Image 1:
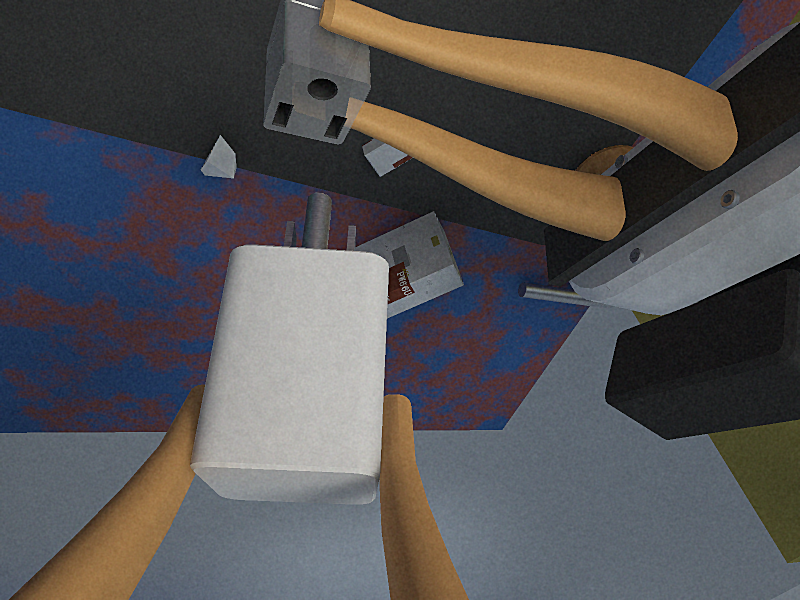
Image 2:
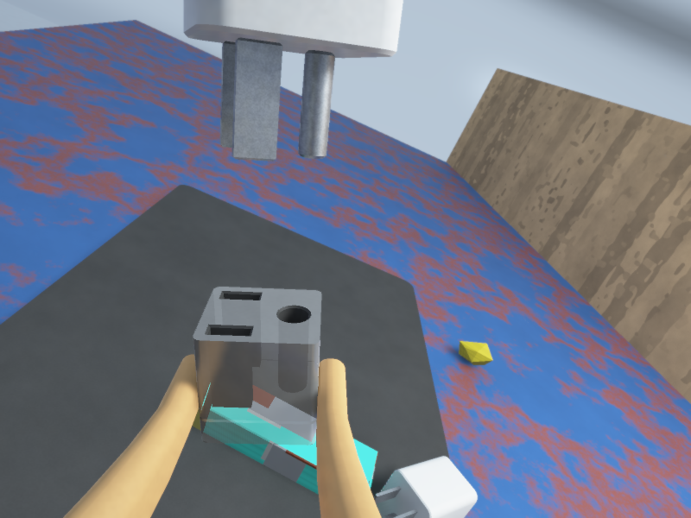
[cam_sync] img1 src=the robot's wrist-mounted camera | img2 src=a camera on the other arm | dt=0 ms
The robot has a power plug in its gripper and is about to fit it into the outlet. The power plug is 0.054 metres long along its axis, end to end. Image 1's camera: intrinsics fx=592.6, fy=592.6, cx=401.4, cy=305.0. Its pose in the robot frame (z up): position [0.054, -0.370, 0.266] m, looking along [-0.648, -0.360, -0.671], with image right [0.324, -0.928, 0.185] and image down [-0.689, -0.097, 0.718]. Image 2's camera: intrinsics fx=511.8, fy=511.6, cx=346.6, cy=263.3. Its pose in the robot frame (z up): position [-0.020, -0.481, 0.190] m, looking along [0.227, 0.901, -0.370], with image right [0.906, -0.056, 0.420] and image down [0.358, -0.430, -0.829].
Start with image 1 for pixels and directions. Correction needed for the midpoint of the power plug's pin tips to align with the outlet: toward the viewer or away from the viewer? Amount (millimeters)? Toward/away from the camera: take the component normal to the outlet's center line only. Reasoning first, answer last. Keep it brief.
Image 1: tip at [321, 216], outlet at [315, 107]
Image 2: tip at [277, 155], outlet at [262, 312]
Let g be the gap along the axis, d the offset away from image 1's camera, and s the offset to the right in image 1
s ≈ 1.3 mm
In image 1 it looks 21.2 mm out along the axis: 0.75 g + 0.66 d = 21.2
In image 2 it looks 2.7 mm across the axis (right is positive): -0.99 d + 0.15 s = 2.7
Solving: g = 30.5 mm, d = -2.5 mm
Final answer: 2.5 mm away

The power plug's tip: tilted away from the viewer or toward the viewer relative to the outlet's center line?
Away

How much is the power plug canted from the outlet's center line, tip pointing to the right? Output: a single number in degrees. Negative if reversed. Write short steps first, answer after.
Tip at [321, 216]
50 mm back along its center line: [294, 462]
If it were straight, that would be at [321, 467]
The difference has a component of 27.1 px to the left
At about 6.01 px/mm, that's 27.1 / 6.01 = 4.5 mm
Its tail end leans asin(4.5 / 50) = 5° that way, so its tip points to the right
Final answer: 5

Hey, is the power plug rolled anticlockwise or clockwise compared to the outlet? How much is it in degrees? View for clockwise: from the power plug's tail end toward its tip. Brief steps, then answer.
Across its tip, its midline runs from [286, 214] to [356, 218]
Matched to the outlet, that would run from [287, 207] to [354, 225]
So it's rolled about 19° anticlockwise
Final answer: 19° anticlockwise
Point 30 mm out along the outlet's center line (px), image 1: [314, 220]
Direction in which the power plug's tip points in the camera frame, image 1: [0.03, -0.88, 0.47]
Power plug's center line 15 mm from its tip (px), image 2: [283, 56]
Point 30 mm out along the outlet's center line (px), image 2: [260, 156]
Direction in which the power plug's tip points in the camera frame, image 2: [-0.11, 0.94, 0.32]
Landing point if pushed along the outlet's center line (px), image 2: [277, 314]
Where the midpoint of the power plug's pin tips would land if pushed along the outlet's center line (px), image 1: [321, 99]
